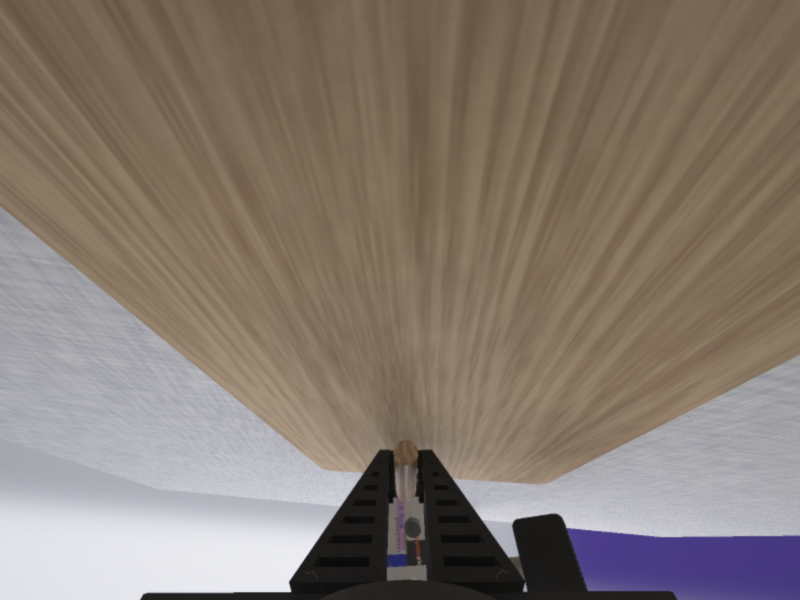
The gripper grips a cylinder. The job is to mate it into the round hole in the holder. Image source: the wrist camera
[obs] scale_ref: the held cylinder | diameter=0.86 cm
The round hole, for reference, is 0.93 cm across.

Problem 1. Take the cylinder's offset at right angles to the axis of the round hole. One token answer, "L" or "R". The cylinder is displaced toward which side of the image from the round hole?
L

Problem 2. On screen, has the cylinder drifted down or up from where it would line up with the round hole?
Up

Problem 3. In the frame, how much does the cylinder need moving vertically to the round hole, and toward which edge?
4.3 mm, toward the bottom edge

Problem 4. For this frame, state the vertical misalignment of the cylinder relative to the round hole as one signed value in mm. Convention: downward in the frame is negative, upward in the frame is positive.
+4.3 mm
